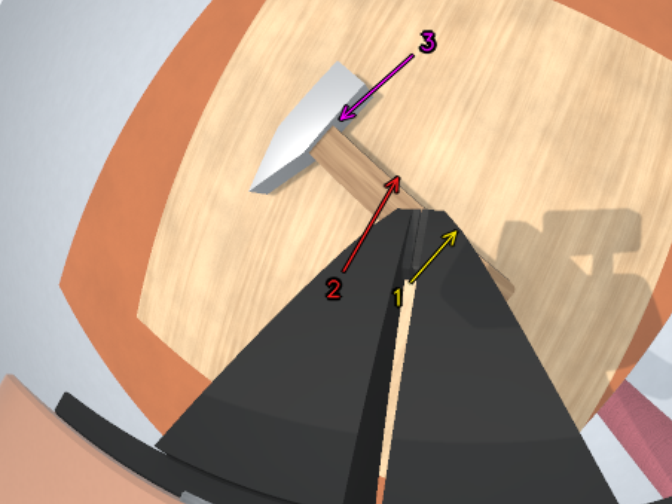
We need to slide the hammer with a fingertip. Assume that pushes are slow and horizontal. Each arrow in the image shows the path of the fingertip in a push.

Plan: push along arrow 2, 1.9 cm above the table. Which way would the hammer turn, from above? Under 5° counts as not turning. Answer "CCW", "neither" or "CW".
CCW
